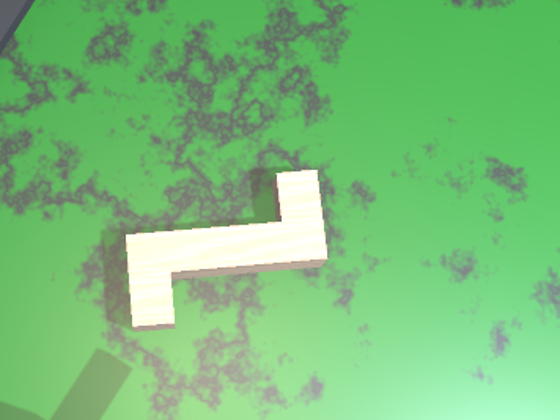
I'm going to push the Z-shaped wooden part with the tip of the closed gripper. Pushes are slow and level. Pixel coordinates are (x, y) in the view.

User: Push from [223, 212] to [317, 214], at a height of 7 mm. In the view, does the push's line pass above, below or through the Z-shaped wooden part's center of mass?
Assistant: Above it

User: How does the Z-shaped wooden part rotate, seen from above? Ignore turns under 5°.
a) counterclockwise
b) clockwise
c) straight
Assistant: b
